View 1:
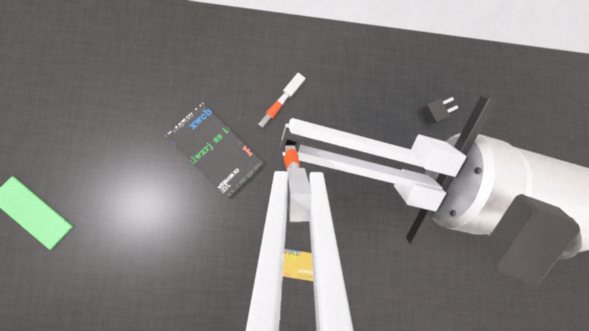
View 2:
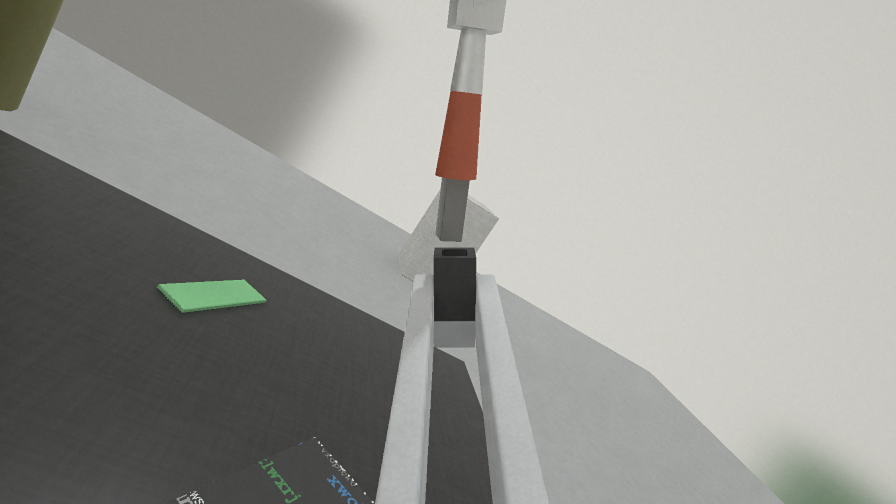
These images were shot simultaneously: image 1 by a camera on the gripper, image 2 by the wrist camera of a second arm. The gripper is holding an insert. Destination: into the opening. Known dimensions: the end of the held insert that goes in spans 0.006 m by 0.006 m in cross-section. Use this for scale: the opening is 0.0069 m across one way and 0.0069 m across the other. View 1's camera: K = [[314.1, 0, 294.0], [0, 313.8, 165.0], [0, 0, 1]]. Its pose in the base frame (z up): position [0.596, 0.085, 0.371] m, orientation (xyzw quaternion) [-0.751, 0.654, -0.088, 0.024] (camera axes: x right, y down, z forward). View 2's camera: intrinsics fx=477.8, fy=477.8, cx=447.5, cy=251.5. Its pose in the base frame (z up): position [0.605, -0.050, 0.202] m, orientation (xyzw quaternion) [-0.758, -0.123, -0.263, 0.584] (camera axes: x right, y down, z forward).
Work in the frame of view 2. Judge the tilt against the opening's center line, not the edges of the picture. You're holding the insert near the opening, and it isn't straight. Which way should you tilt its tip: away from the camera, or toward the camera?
toward

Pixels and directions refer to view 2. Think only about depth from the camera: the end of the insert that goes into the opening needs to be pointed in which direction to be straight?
Toward the camera

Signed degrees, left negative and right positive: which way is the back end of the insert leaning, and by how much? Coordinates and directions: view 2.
+7°

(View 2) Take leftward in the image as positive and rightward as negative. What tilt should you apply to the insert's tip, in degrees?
-7°

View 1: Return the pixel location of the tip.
(290, 150)

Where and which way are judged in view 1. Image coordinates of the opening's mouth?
(290, 145)

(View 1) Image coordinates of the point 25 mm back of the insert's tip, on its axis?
(292, 162)

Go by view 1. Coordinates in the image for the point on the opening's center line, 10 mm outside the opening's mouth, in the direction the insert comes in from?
(290, 151)

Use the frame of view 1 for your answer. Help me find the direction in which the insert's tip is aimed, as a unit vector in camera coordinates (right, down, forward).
[-0.06, -0.31, 0.95]

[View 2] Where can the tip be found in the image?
(448, 238)

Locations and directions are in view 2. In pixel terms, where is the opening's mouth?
(454, 252)

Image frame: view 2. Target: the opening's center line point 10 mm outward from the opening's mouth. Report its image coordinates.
(454, 216)

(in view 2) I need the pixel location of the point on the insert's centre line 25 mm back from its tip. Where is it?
(459, 144)

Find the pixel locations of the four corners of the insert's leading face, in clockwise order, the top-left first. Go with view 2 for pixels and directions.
(435, 234), (455, 235), (462, 242), (440, 241)

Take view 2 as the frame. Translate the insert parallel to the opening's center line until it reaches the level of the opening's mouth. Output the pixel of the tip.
(448, 252)

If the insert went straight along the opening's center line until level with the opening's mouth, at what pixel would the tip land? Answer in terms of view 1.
(290, 148)
